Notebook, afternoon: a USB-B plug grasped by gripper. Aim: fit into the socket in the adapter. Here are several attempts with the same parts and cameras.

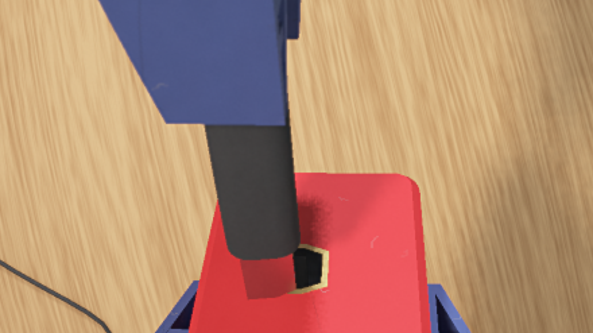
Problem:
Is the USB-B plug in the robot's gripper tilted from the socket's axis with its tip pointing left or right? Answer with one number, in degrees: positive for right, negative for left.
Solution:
0.0
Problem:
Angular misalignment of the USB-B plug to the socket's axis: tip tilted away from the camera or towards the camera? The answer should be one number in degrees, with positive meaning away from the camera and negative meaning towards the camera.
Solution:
+0.1
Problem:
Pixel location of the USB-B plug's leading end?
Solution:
(271, 278)
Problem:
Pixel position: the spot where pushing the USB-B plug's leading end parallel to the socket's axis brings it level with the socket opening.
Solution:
(271, 278)
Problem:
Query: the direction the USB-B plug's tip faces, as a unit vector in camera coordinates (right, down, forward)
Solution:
[0.00, 0.84, 0.55]

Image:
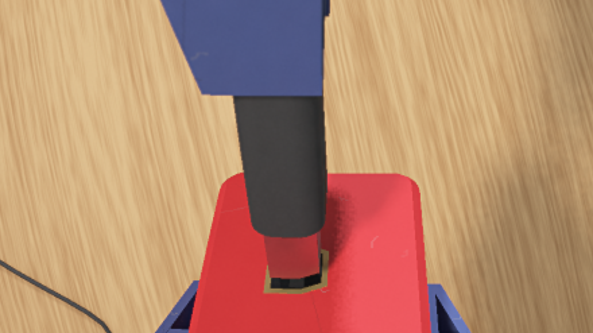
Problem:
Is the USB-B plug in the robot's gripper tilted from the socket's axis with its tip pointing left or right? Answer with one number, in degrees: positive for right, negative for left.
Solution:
0.0
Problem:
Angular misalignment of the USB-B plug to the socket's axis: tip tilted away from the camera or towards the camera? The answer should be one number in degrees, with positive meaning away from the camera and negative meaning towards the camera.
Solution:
0.0
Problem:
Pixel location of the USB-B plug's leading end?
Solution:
(296, 259)
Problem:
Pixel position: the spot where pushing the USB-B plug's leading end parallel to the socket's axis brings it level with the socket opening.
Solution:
(297, 268)
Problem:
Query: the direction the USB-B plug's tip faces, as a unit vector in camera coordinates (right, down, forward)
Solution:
[0.00, 0.84, 0.55]

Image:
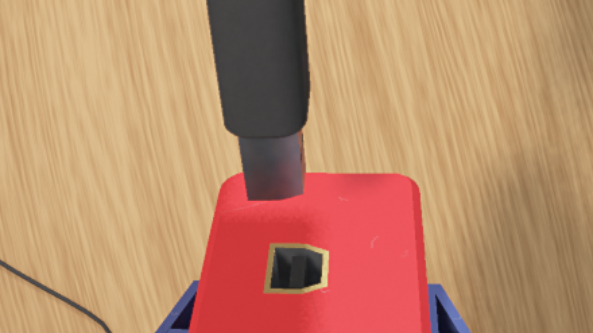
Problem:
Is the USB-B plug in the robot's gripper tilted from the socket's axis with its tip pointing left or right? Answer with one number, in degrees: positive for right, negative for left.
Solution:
+0.7
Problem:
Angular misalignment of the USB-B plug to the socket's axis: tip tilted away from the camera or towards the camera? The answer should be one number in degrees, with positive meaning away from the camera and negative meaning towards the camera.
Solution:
-4.2
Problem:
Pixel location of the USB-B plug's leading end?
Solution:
(278, 182)
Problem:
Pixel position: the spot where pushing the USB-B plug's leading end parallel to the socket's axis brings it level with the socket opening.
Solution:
(288, 272)
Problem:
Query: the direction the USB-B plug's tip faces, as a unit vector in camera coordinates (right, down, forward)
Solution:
[0.02, 0.87, 0.49]
